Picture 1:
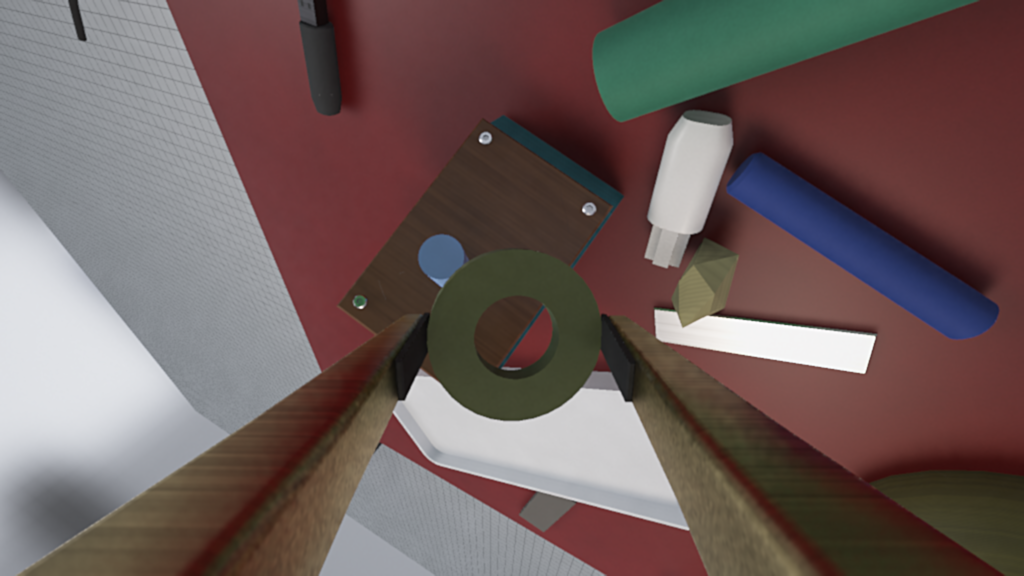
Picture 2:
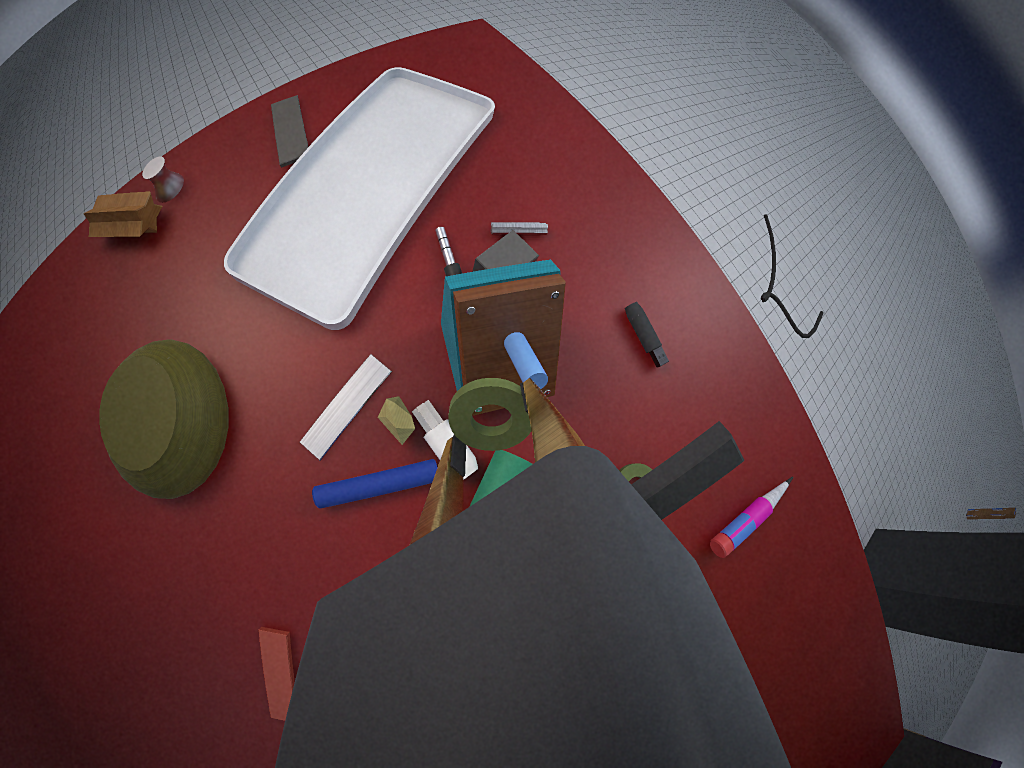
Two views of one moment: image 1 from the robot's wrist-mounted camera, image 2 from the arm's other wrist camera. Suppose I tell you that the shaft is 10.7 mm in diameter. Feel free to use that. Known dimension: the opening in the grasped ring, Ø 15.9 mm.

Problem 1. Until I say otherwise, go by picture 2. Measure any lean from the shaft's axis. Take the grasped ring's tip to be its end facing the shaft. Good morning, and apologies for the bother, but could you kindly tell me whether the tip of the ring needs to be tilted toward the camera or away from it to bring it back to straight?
Toward

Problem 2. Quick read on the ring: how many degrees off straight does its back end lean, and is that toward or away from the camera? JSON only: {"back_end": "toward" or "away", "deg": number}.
{"back_end": "toward", "deg": 12.7}

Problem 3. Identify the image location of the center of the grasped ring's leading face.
(491, 411)

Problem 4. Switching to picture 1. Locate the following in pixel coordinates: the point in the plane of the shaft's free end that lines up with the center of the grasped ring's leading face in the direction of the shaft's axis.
(513, 333)

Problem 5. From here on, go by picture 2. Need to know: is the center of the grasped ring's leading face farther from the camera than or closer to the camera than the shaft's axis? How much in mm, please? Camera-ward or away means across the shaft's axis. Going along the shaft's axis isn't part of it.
closer, 11.6 mm

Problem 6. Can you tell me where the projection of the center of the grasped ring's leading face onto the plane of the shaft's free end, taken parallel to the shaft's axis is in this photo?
(481, 387)

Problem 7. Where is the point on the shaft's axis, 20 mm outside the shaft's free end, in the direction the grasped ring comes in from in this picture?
(554, 415)

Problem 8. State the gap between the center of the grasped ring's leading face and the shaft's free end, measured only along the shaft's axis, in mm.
13.9 mm

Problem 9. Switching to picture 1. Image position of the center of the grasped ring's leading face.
(512, 331)

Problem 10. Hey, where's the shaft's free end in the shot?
(441, 256)

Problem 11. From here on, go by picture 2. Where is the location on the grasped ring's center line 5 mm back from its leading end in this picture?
(491, 420)

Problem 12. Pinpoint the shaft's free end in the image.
(536, 382)

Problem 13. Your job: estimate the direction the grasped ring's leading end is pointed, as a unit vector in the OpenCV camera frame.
[-0.04, -0.60, 0.80]

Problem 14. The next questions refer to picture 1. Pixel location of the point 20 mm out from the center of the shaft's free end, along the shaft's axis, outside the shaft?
(423, 234)

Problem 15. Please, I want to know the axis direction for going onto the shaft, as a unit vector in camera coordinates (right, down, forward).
[0.01, 0.13, 0.99]

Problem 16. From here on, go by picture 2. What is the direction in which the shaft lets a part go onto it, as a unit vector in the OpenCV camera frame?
[-0.32, -0.67, 0.67]

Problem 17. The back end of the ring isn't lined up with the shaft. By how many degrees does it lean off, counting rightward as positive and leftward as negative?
-13.1°

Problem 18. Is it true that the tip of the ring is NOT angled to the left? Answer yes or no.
yes

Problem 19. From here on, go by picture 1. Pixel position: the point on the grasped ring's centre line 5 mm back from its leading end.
(516, 337)

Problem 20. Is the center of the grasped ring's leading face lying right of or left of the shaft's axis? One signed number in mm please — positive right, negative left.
16.9

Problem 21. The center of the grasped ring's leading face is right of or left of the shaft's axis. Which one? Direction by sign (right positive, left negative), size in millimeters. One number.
16.9

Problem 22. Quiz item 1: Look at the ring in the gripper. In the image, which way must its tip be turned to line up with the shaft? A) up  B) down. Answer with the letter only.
B

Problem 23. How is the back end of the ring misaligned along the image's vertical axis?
Tilted down
